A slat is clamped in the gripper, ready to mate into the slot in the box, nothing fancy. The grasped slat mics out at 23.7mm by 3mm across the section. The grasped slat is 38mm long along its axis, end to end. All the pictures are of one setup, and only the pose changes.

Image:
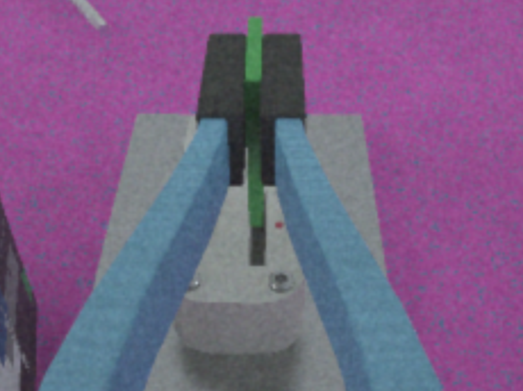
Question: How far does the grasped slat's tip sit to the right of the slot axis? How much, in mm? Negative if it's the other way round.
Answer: 0.0
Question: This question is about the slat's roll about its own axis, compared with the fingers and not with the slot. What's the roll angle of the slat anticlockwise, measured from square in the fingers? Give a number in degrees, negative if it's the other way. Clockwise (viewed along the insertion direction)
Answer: 0
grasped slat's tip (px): [257, 189]
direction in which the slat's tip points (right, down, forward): [0.00, 0.86, 0.51]

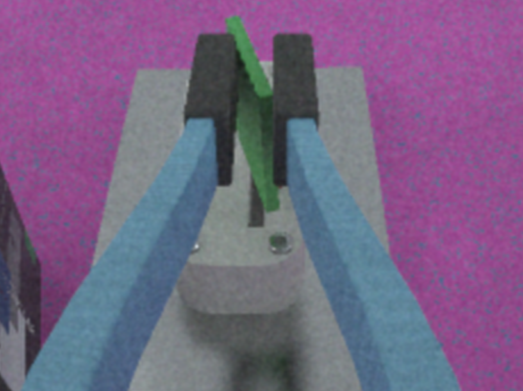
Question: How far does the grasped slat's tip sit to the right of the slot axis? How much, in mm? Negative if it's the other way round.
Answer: 0.2
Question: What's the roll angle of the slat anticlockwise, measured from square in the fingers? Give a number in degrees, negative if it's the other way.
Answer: 18
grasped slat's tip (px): [257, 172]
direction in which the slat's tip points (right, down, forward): [0.03, 0.74, 0.67]

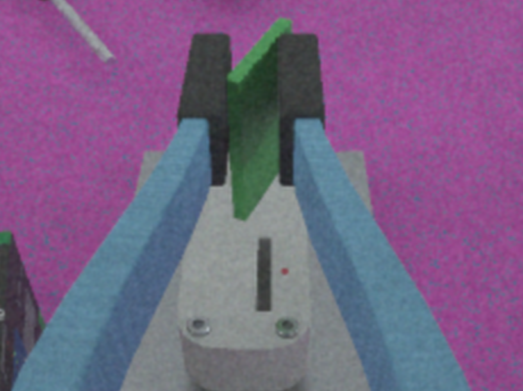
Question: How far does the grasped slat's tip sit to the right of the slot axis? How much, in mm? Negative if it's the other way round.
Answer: 0.1
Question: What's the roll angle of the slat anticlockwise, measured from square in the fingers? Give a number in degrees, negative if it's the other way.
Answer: -25
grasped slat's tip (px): [263, 185]
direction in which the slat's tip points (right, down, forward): [0.01, 0.84, 0.55]

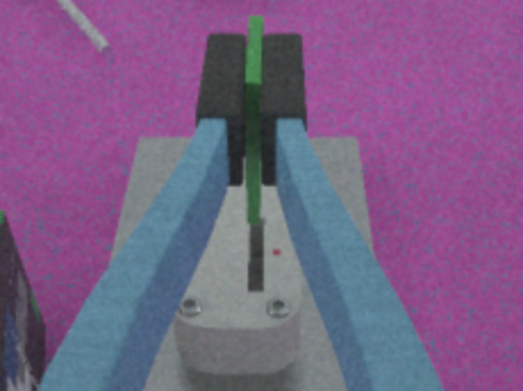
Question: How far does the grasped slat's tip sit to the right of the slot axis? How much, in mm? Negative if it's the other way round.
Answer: 0.1
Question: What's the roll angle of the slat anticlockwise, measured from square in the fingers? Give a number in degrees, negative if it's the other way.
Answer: 0
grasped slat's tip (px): [254, 186]
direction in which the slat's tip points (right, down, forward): [-0.02, 0.84, 0.53]

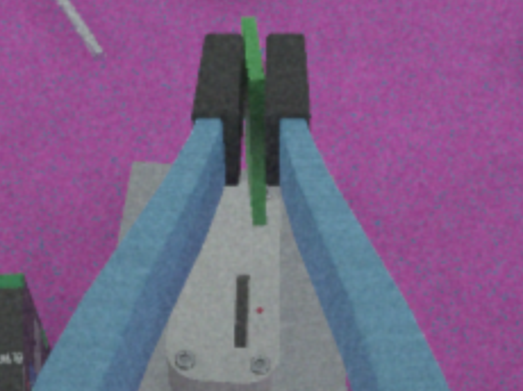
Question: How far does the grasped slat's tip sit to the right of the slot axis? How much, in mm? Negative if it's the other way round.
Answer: 0.0
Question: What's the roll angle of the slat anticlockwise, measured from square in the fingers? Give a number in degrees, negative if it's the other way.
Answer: 6
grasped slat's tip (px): [255, 189]
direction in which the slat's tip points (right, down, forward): [0.00, 0.86, 0.51]

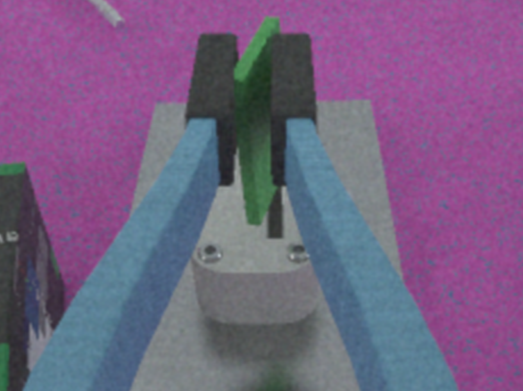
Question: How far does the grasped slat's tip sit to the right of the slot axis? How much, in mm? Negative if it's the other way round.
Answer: -1.2
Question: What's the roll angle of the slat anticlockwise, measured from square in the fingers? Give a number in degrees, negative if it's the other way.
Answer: -16
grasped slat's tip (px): [269, 189]
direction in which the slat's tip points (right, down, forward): [0.07, 0.86, 0.50]

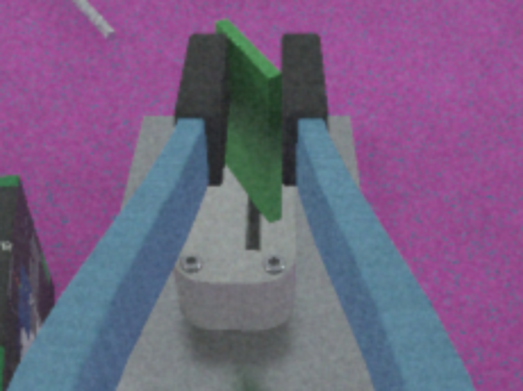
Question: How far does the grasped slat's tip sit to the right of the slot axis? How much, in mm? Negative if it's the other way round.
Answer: -0.6
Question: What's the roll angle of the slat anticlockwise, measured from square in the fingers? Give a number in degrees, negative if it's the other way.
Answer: 28
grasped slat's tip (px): [250, 189]
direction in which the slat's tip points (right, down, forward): [0.00, 0.86, 0.51]

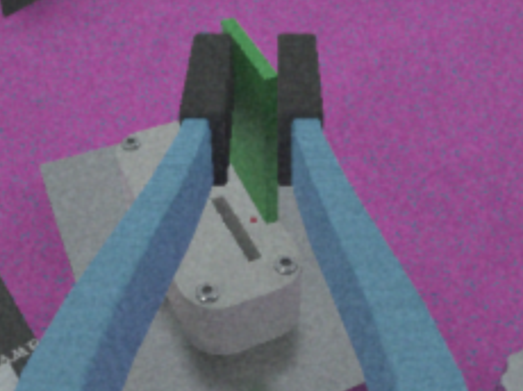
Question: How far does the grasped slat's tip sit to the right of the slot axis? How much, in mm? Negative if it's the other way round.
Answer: 4.3
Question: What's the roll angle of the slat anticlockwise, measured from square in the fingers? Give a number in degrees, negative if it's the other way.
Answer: 23
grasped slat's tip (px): [251, 189]
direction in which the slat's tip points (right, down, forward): [0.00, 0.86, 0.51]
